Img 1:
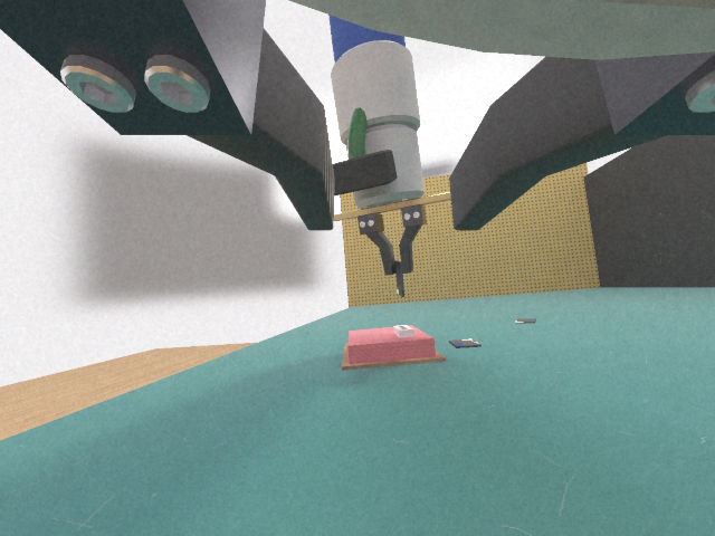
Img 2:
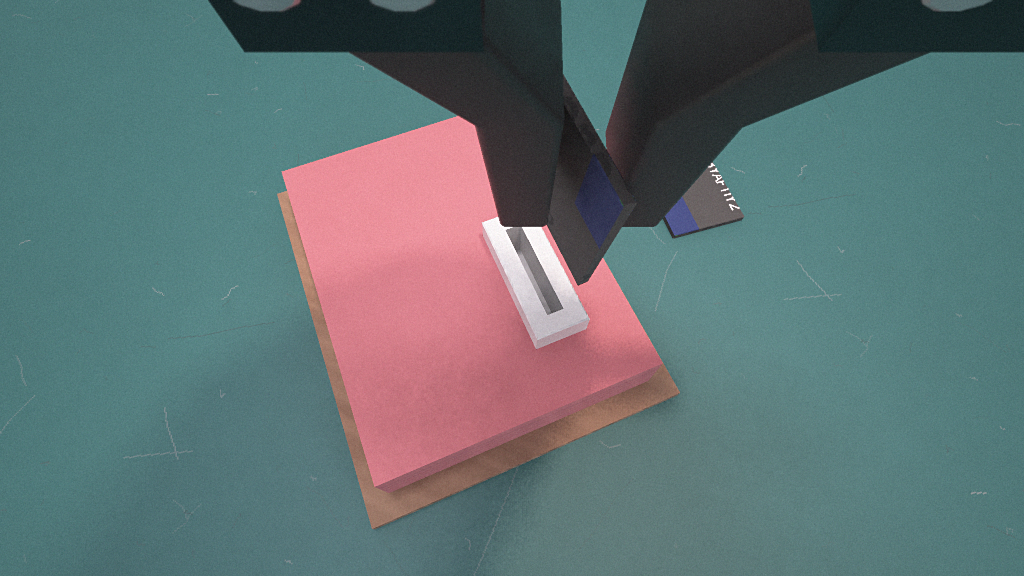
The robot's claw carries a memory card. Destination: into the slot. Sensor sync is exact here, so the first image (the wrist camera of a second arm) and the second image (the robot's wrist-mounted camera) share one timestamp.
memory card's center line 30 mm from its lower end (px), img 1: (398, 263)
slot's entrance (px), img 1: (402, 327)

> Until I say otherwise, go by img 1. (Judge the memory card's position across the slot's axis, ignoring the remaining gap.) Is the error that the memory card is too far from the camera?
No

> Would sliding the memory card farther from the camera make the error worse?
No

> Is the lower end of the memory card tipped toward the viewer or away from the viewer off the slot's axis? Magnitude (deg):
away, 9 deg

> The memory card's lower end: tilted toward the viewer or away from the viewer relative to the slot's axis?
away

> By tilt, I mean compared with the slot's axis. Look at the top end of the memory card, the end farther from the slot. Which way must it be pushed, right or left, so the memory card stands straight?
Left
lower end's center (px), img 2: (554, 229)

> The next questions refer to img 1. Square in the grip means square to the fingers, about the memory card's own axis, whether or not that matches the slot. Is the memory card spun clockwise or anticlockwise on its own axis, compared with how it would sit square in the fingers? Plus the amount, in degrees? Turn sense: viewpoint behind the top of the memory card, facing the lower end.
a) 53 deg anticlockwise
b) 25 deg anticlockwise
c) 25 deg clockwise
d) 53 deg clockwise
b
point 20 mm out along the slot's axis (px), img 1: (401, 306)
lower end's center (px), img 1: (400, 295)
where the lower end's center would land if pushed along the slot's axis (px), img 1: (403, 328)
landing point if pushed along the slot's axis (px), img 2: (545, 298)
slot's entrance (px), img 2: (533, 267)
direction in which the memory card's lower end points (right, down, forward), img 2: [-0.06, 0.29, 0.95]
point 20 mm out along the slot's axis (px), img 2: (536, 223)

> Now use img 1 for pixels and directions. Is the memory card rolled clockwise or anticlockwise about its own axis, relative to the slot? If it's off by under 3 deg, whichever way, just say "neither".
neither

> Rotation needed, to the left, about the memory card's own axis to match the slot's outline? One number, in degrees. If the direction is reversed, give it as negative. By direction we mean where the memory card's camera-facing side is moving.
2
